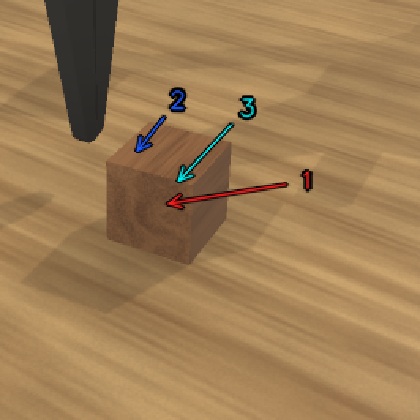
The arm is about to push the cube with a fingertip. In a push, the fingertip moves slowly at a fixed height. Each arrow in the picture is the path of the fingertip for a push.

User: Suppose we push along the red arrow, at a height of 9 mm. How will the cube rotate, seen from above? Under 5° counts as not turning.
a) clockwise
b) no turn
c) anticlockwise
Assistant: b

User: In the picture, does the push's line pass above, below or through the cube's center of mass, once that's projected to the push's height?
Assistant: Through it

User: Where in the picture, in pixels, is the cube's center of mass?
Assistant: [168, 191]

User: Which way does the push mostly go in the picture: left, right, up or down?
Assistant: left

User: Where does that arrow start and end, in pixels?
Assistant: From [285, 184] to [168, 203]
